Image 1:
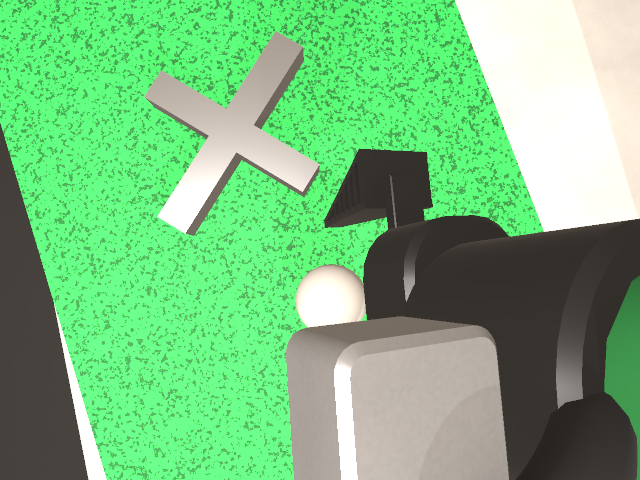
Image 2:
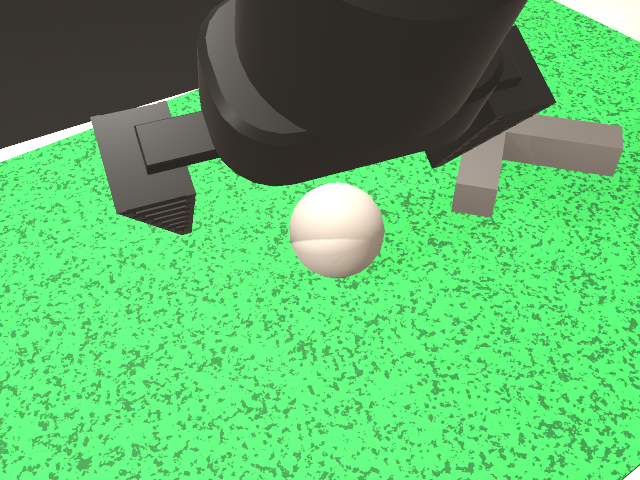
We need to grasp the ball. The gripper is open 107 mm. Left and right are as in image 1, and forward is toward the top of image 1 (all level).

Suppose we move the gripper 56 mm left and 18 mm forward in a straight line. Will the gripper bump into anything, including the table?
No
